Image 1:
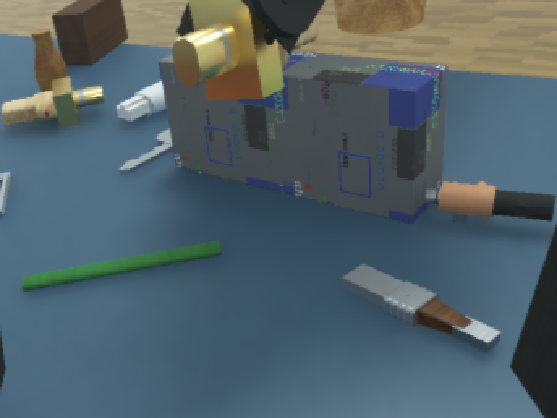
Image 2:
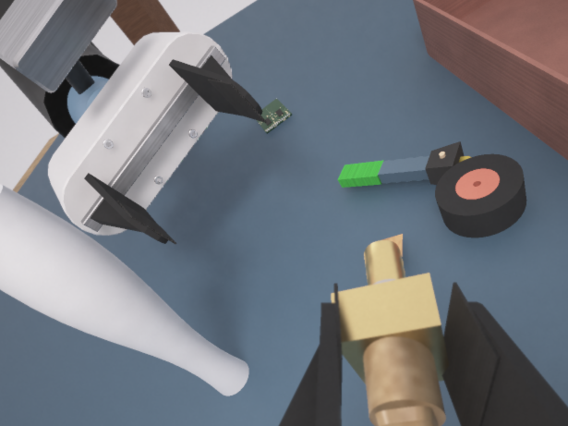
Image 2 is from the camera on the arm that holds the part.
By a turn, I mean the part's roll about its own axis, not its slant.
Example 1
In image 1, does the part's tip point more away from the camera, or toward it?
Toward
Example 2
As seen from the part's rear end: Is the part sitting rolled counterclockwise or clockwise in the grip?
Counterclockwise
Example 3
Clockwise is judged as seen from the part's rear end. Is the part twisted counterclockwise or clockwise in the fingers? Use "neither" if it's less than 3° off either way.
Counterclockwise
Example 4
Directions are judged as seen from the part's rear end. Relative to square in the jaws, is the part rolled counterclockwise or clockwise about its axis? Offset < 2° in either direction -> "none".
Counterclockwise
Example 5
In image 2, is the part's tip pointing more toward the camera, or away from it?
Away
